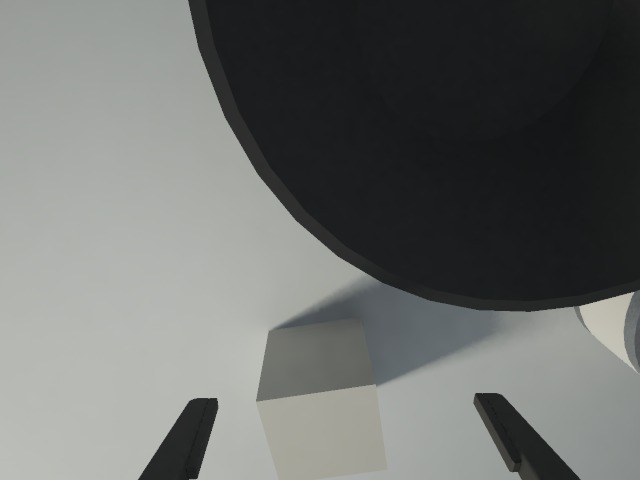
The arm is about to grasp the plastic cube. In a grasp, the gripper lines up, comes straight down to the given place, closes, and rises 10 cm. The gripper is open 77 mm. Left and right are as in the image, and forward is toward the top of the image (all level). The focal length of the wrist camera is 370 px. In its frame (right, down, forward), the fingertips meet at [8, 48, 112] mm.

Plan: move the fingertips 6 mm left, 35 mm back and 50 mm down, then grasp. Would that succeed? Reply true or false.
true

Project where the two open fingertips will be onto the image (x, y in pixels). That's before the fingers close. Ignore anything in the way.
[238, 377] and [405, 375]

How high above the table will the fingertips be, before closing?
9 mm

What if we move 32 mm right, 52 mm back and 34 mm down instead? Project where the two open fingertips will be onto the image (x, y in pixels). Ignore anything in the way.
[321, 433] and [496, 429]
